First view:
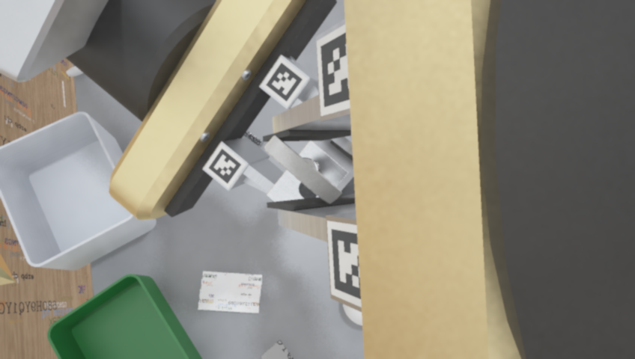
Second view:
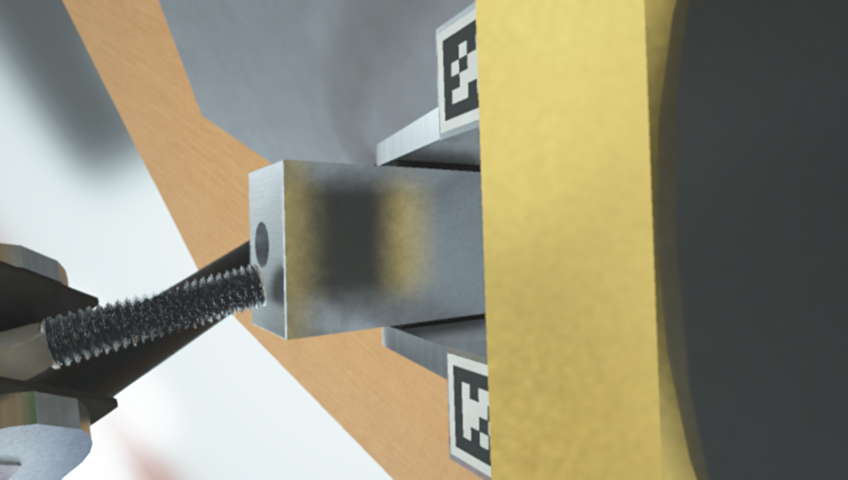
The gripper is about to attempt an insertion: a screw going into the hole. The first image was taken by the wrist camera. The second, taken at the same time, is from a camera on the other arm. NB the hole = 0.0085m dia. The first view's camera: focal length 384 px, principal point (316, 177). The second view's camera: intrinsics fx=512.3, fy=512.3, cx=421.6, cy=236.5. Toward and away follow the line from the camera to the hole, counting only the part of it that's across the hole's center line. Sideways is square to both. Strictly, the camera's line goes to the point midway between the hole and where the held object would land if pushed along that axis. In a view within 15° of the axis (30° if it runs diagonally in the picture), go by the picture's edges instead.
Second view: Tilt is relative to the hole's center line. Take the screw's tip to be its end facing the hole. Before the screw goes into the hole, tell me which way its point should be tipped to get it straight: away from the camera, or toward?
Away
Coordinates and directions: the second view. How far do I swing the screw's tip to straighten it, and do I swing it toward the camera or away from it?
7°, away from the camera
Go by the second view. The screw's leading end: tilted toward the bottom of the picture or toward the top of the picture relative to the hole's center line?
up
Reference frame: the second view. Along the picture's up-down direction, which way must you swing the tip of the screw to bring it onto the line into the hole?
Downward
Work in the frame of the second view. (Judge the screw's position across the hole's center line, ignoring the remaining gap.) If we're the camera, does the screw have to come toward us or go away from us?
away from us
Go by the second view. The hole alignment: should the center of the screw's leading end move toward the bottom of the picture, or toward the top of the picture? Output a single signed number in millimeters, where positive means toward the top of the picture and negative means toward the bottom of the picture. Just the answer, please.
+7.2
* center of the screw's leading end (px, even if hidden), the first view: (310, 169)
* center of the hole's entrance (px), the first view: (308, 189)
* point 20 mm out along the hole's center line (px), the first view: (293, 197)
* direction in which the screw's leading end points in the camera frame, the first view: [0.03, -0.02, 1.00]
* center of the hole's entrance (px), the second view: (261, 244)
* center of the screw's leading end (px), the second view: (260, 284)
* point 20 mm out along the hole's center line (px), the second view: (138, 248)
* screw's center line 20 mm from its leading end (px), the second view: (134, 320)
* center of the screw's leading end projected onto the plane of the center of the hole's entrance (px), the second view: (270, 283)
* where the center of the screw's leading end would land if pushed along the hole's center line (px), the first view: (311, 169)
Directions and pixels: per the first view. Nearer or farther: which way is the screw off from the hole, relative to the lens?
Nearer
